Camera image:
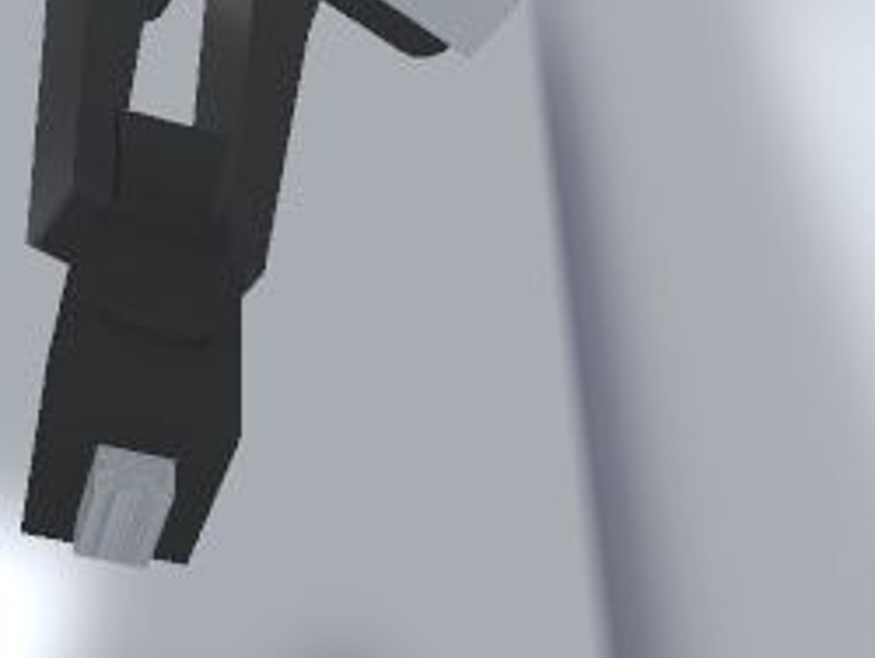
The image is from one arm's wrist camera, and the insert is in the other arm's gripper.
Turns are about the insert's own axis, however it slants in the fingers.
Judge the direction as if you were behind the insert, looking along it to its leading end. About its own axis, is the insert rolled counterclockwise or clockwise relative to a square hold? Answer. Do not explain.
clockwise
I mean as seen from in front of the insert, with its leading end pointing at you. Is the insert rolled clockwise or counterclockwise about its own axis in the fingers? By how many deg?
16° counterclockwise
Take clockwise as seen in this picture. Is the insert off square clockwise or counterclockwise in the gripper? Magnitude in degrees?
16° counterclockwise
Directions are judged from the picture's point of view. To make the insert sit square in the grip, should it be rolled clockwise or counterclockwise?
clockwise
